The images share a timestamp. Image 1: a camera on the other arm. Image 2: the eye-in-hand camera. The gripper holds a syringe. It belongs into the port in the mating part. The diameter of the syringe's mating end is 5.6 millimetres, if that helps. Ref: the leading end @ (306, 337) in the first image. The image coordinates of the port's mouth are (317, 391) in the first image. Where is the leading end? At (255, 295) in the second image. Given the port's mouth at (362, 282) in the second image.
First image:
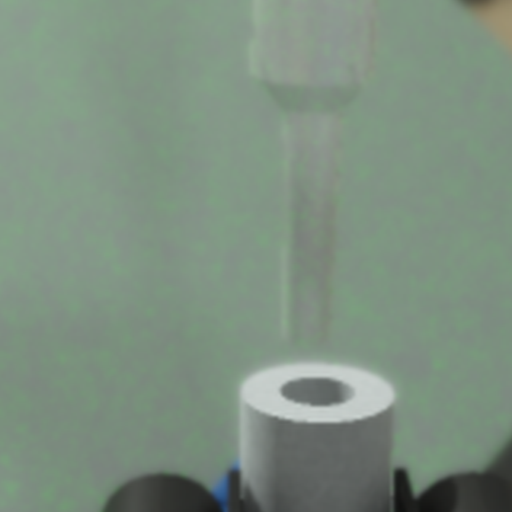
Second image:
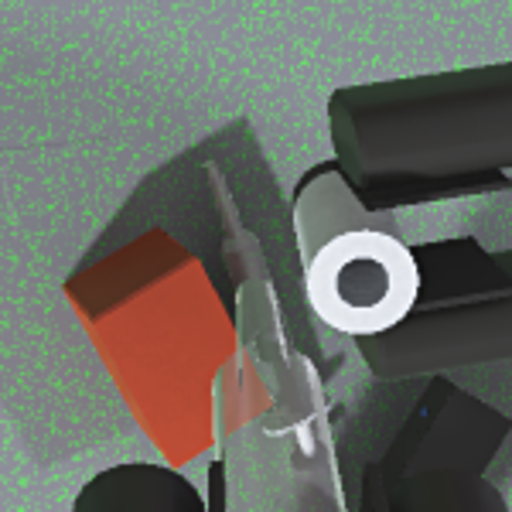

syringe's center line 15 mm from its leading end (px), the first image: (310, 182)
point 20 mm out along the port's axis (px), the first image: (322, 160)
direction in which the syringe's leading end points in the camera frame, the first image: [-0.02, 0.98, 0.19]
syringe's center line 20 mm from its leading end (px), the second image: (264, 370)
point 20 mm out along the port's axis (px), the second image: (385, 356)
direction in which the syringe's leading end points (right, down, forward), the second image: [-0.01, -0.27, 0.96]
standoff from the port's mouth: 0.2 mm
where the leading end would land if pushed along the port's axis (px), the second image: (255, 295)
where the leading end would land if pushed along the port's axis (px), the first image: (306, 339)
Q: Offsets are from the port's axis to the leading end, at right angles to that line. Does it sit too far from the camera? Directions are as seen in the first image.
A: Yes.
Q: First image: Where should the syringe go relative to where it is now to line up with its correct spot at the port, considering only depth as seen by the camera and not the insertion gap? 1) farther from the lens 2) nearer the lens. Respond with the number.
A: 2
